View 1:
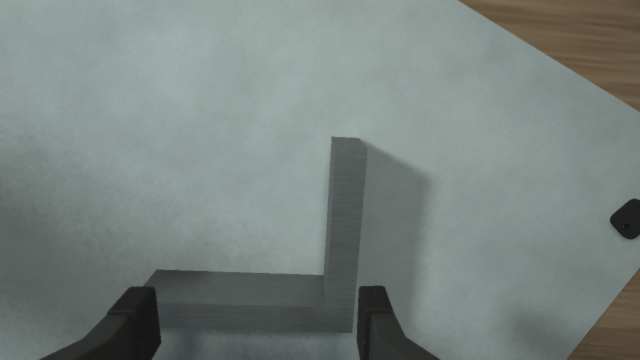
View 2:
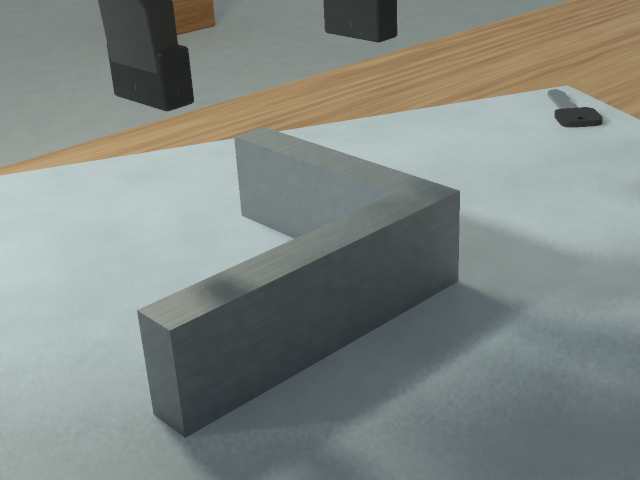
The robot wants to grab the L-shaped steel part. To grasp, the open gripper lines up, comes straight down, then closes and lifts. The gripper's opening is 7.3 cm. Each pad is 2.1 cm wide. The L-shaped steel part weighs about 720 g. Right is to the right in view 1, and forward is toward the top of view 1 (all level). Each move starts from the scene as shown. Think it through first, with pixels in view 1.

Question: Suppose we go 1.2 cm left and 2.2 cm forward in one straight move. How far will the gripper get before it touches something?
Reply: Path of the gripper's tip: (258, 315) to (222, 262)
Height above the table: 7.7 cm to 7.7 cm
Nothing is in the way.
Answer: All the way

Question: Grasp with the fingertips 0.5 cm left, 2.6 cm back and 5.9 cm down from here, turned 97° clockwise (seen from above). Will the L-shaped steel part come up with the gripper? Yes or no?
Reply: Open fingertips: (260, 348) and (273, 229)
Their height above the table: 1.7 cm
Way in: clear.
The fingers overlap it by 1.5 cm from their tips.
Width at the pads: 1.4 cm
Once gripped, the pads press on it head-on.
Weight: about 720 g
Center of mass: (287, 266), 2.3 cm horizontally from the middle of where it's gripped
The pads can hold that.
Answer: Yes

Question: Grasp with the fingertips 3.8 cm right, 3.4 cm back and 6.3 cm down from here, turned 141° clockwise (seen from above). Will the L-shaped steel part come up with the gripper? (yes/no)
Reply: Open fingertips: (294, 335) and (398, 262)
Their height above the table: 1.4 cm
Way in: clear.
The fingers overlap it by 1.9 cm from their tips.
They meet a corner or a slope.
That's too steep for friction to hold.
Answer: no

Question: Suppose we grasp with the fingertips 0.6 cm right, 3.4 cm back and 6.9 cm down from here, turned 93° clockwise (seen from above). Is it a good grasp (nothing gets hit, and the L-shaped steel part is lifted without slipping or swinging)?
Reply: Open fingertips: (286, 347) and (291, 234)
Their height above the table: 0.8 cm
Way in: clear.
The fingers overlap it by 2.5 cm from their tips.
Width at the pads: 1.4 cm
Once gripped, the pads press on it head-on.
Weight: about 720 g
Center of mass: (287, 266), 2.1 cm horizontally from the middle of where it's gripped
The pads can hold that.
Answer: Yes

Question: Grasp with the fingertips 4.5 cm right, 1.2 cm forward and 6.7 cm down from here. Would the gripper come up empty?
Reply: Open fingertips: (290, 220) and (425, 220)
Their height above the table: 1.0 cm
Way in: clear.
The fingers overlap it by 2.3 cm from their tips.
Width at the pads: 1.6 cm
Once gripped, the pads press on it head-on.
Weight: about 720 g
Center of mass: (287, 266), 3.8 cm horizontally from the middle of where it's gripped
The pads can hold that.
Answer: No
